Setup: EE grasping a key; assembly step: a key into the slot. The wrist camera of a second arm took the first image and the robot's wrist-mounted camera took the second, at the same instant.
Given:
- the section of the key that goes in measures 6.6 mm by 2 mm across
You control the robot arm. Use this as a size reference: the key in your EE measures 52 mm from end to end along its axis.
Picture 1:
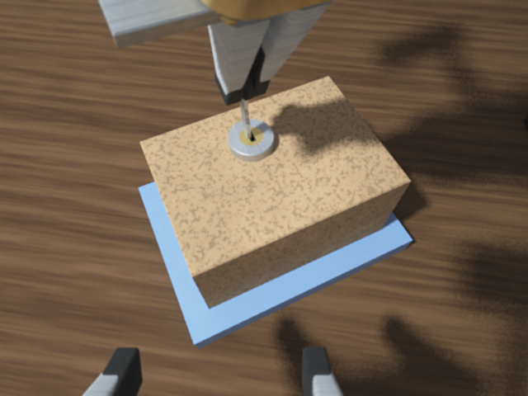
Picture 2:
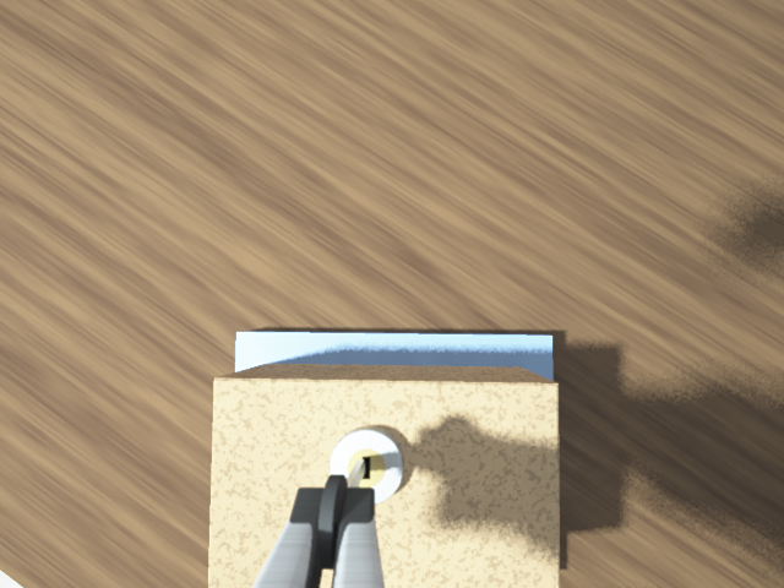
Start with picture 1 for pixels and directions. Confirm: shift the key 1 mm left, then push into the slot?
Not yet. That move goes the wrong way. Tilt the key's tail end 2° right, pivoting on its leading end. Shift the key 1 mm right. Then guide it straight in.
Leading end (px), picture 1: [248, 136]
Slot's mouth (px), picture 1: [251, 136]
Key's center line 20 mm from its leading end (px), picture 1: [245, 110]
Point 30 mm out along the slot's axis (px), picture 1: [248, 93]
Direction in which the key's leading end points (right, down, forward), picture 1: [0.05, 0.48, 0.88]
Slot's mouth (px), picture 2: [366, 467]
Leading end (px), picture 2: [361, 467]
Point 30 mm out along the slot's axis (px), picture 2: [354, 502]
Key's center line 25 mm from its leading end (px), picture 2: [347, 495]
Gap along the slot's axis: 0 mm
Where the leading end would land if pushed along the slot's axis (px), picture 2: [362, 467]
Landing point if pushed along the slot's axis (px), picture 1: [248, 137]
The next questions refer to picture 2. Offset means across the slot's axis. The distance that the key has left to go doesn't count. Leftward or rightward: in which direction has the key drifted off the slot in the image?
Leftward
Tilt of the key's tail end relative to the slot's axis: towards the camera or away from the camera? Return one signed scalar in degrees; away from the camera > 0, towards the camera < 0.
1
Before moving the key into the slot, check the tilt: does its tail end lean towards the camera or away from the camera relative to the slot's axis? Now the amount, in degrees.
1° away
